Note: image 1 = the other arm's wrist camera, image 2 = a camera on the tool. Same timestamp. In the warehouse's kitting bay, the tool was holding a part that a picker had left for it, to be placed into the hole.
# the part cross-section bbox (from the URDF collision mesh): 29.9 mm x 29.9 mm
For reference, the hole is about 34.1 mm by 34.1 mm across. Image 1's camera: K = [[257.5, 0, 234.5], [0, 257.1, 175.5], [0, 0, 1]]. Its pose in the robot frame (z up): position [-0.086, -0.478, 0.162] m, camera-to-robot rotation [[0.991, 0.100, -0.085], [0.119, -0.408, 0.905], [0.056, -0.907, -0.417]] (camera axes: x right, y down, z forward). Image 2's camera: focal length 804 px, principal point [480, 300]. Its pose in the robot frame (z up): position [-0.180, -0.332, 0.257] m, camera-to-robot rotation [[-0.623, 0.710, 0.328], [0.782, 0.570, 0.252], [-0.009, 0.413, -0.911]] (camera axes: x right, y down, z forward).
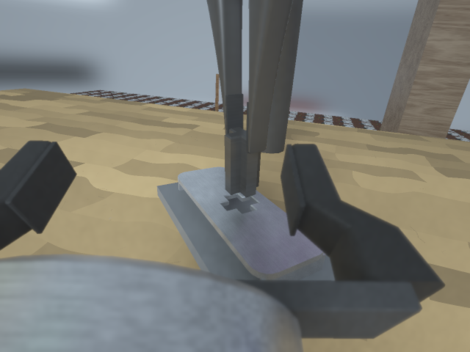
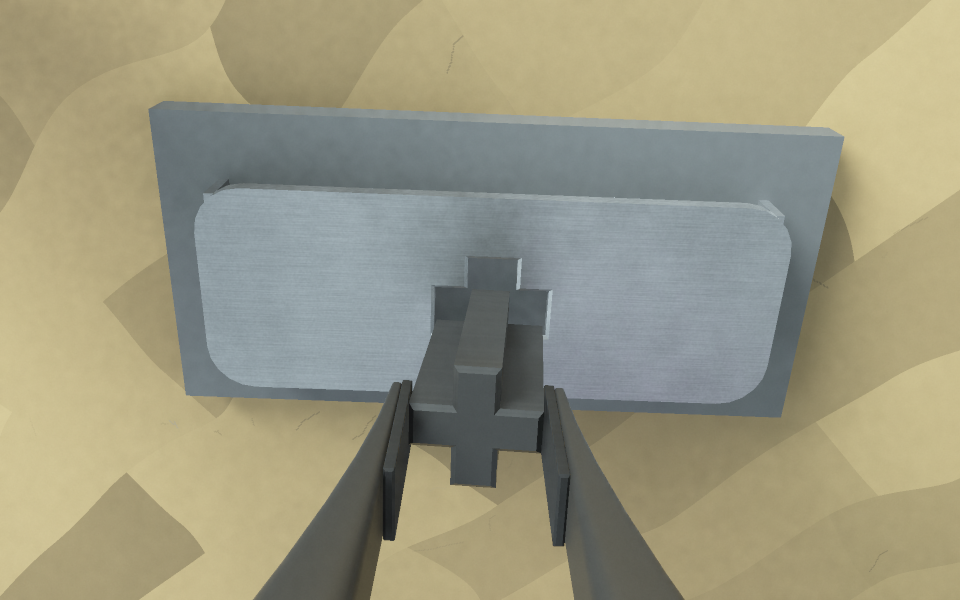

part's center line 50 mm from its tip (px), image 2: [476, 420]
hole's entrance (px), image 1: [239, 202]
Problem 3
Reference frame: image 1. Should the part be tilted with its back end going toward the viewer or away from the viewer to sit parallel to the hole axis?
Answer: away
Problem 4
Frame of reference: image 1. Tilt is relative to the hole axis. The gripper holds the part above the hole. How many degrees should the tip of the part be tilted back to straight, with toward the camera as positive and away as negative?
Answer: +6°
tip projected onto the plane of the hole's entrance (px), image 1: [241, 202]
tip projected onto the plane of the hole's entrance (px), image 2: [488, 316]
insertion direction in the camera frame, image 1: [-0.06, 0.91, 0.42]
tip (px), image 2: [488, 338]
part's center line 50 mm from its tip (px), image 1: [243, 138]
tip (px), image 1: [242, 188]
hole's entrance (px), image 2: [490, 312]
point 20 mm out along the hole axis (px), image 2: [490, 343]
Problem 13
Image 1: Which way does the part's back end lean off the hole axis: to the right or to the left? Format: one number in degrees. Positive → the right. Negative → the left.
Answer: -2
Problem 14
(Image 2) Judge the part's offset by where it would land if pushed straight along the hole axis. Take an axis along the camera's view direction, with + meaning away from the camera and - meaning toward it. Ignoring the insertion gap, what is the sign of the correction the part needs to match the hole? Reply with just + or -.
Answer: -
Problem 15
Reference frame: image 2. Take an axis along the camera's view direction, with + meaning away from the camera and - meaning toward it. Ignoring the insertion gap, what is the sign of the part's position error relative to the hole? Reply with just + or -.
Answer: +
